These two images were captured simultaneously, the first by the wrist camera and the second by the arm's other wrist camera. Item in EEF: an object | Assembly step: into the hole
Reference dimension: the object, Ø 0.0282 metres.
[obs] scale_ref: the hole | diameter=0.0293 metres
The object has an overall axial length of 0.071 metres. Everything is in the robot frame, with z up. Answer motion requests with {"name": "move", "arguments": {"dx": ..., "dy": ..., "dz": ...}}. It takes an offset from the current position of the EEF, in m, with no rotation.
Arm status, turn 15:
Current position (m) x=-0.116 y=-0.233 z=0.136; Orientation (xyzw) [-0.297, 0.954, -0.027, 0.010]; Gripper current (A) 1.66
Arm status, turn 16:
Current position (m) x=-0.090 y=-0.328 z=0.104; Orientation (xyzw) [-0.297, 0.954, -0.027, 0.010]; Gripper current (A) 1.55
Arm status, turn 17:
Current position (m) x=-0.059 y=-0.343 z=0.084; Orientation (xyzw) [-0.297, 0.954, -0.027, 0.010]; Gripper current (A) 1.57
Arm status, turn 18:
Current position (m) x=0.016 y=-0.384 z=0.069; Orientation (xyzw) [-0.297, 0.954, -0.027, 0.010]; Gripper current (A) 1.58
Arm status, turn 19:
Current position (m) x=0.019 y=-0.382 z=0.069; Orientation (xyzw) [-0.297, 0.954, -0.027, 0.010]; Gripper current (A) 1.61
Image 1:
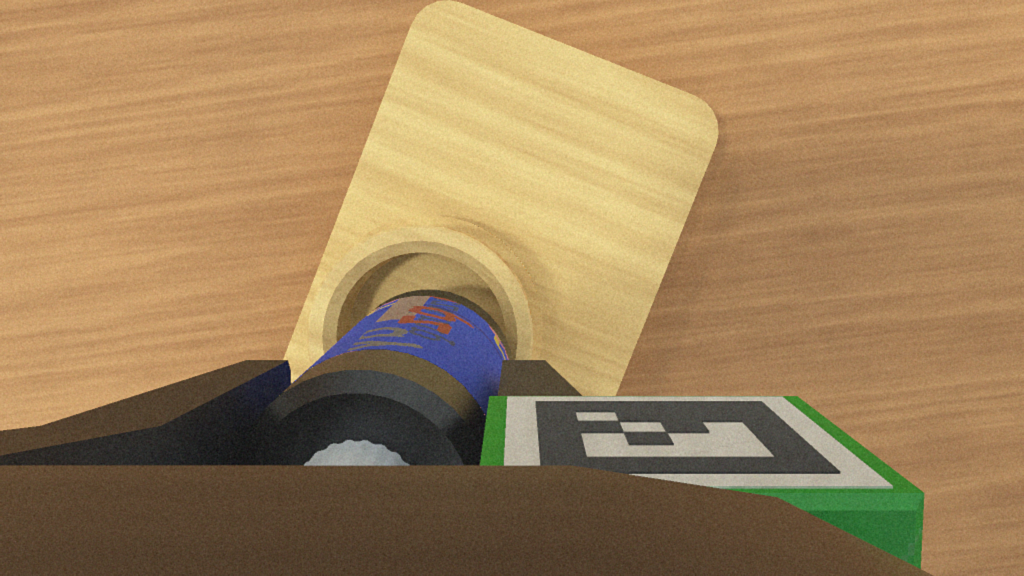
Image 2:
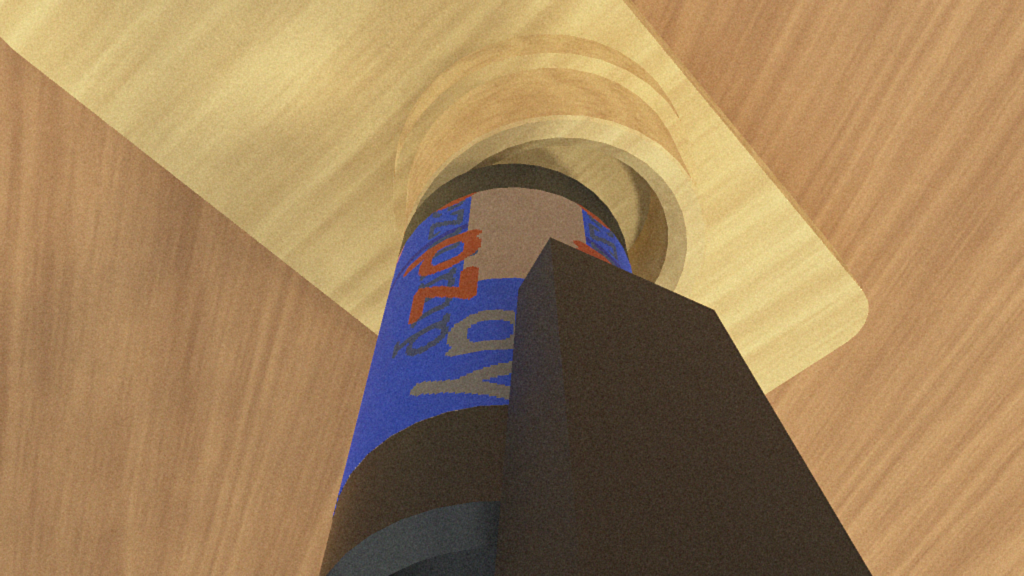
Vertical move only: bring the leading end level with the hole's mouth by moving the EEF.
{"name": "move", "arguments": {"dx": 0.000, "dy": 0.000, "dz": -0.001}}
